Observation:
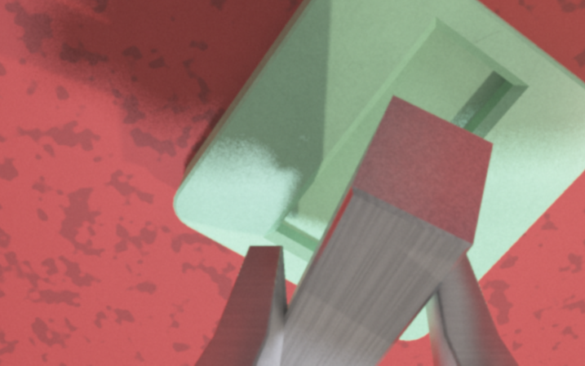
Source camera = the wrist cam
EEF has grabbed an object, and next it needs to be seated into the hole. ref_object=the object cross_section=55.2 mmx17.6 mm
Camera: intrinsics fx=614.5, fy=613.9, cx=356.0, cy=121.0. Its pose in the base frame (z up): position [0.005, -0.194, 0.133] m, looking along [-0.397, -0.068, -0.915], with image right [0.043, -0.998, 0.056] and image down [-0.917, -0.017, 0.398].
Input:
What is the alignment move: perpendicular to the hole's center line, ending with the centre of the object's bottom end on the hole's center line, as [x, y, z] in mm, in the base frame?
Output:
[0.2, -3.9, 0.0]

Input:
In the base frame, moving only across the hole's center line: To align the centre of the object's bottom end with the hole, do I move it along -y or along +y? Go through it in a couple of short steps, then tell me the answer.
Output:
Move right ≈ 3.9 mm, along [0.23, -0.97, 0.00]
Move farther from the camera ≈ 0.7 mm, along [-0.97, -0.23, 0.00]
y: 3.9 × -0.97 + 0.7 × -0.23 = -3.9 mm
So: -y

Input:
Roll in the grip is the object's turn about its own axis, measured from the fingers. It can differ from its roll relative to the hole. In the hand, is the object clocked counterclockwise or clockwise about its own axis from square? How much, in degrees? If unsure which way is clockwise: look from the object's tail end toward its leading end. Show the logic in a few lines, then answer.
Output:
Across its leading end, its midline runs from [343, 201] to [421, 239]
Square in the fingers, that would run from [341, 211] to [424, 229]
So it's rolled about 20° clockwise
So: 20° clockwise

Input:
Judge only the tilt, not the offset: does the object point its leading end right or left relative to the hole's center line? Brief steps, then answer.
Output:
Leading end at [382, 220]
20 mm back along its center line: [350, 304]
If it were straight, that would be at [394, 289]
The difference has a component of 46.8 px left
At about 6.24 px/mm, that's 46.8 / 6.24 = 7.5 mm
Its tail end leans asin(7.5 / 20) = 22° that way, so its leading end points right
So: Right

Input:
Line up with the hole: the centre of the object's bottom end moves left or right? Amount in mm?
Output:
3.9 mm right

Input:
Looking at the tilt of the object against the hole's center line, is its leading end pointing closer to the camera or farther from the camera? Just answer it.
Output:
Closer

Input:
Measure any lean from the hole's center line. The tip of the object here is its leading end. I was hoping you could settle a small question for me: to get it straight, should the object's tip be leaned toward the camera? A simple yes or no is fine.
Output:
No

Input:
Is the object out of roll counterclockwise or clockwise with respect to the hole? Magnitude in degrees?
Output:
15° counterclockwise

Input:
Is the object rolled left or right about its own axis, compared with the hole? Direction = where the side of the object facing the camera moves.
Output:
Left

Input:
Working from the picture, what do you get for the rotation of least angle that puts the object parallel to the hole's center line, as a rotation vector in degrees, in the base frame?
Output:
[20, 13, 0]

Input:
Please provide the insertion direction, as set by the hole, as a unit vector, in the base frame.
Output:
[0.00, 0.00, -1.00]

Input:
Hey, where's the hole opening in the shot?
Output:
[390, 164]

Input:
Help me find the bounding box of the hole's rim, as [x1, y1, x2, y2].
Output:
[274, 30, 516, 278]

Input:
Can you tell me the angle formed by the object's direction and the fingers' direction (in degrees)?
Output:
19

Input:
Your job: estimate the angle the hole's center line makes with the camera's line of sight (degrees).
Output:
28

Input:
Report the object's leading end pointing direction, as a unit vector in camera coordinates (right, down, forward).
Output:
[0.29, -0.57, 0.77]

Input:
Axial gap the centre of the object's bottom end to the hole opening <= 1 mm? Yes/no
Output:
No

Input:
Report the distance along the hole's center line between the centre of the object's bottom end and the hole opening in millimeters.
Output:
22.1 mm

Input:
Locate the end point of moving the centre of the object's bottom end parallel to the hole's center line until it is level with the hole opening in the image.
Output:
[372, 165]

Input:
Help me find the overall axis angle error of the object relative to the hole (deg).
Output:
24
